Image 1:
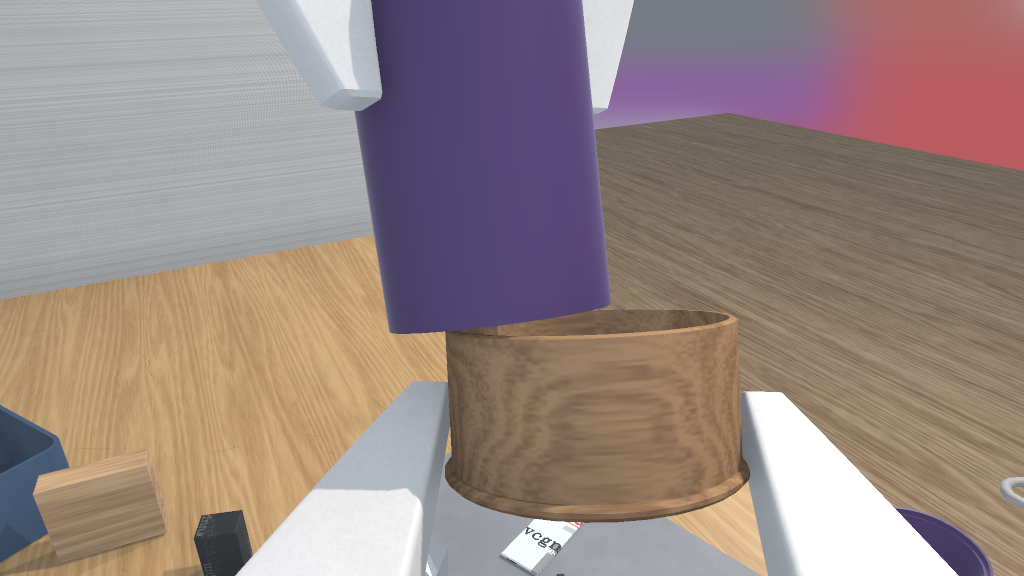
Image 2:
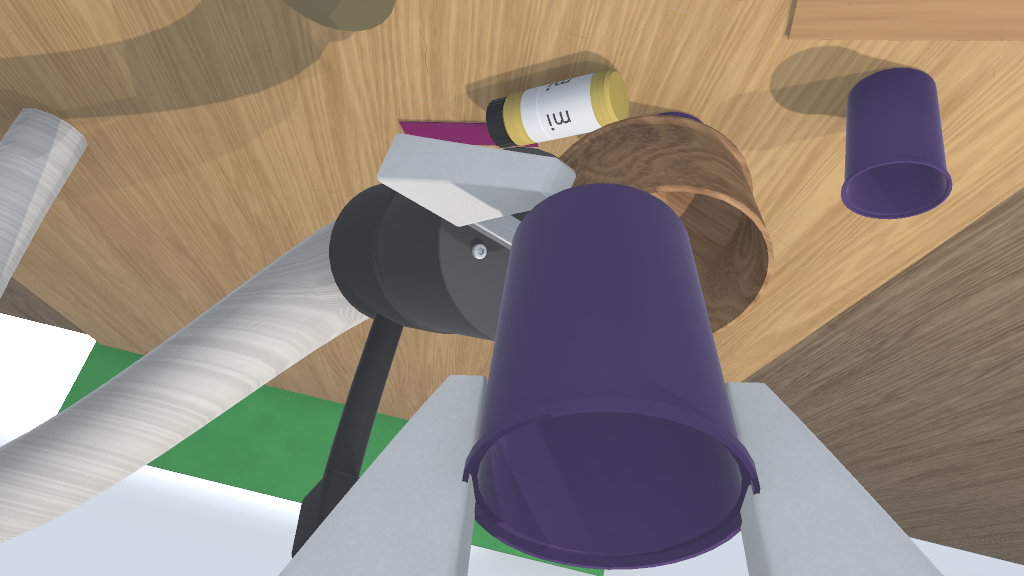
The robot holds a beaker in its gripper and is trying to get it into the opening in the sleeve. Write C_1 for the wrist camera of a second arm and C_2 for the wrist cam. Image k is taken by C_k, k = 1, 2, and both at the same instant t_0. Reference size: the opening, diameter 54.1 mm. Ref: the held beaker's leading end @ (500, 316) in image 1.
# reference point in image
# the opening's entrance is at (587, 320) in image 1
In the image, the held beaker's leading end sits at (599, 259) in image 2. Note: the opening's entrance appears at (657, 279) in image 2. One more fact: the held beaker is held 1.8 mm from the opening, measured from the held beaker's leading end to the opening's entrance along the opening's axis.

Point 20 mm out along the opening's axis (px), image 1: (582, 219)
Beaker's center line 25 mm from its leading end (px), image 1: (484, 189)
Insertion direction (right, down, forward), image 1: [0.05, 1.00, 0.03]
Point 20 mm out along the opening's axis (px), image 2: (669, 338)
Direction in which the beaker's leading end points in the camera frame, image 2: [0.08, -0.66, 0.75]
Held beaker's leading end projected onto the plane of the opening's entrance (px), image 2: (598, 254)
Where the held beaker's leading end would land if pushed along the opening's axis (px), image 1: (501, 325)
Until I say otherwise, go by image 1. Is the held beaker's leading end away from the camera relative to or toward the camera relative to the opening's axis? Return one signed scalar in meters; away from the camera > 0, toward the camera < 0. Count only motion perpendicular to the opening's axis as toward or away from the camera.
-0.003
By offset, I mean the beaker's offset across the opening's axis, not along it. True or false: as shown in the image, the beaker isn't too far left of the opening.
False
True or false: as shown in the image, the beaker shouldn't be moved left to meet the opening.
True
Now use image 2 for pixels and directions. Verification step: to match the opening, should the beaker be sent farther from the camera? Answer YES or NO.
YES
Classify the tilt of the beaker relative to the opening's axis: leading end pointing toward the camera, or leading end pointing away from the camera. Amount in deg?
Away, 3.5°
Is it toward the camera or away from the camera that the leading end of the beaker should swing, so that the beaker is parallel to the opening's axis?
Toward
